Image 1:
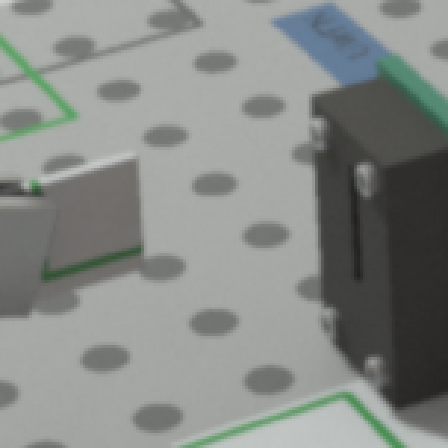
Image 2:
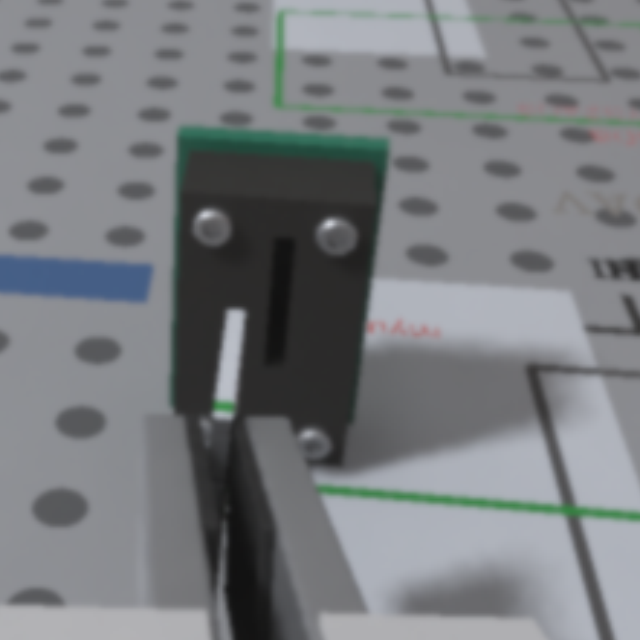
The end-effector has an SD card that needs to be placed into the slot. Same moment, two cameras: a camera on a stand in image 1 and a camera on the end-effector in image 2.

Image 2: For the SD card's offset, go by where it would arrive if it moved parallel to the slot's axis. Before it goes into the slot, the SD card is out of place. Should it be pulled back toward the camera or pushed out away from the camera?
Pushed out

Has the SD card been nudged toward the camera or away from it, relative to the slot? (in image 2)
Toward it

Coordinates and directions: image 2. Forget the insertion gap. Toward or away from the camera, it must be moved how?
Away from the camera

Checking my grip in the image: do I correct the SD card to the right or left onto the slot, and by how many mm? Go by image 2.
Right, 5.9 mm

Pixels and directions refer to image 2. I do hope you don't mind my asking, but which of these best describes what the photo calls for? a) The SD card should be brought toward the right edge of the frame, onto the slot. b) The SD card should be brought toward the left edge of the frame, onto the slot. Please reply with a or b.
a
